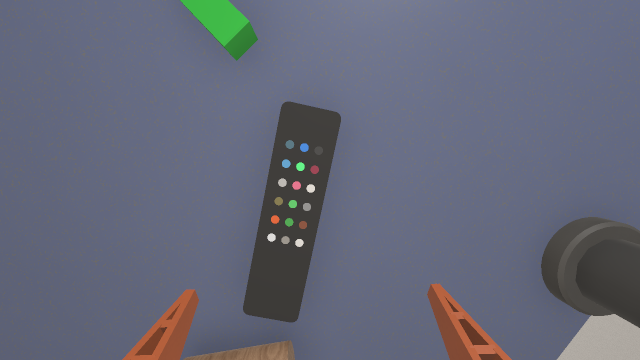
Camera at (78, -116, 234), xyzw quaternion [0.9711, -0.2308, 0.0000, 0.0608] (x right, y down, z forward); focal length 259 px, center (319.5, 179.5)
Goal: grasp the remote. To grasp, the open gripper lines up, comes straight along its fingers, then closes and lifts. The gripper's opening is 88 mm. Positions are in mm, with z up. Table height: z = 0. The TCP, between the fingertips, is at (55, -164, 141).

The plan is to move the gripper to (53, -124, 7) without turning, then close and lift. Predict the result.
It's held firmly, and lifts cleanly.

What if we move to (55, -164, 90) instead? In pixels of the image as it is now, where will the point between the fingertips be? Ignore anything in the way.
(313, 243)

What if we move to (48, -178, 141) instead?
(315, 328)

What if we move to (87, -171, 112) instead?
(379, 242)

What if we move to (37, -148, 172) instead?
(224, 335)
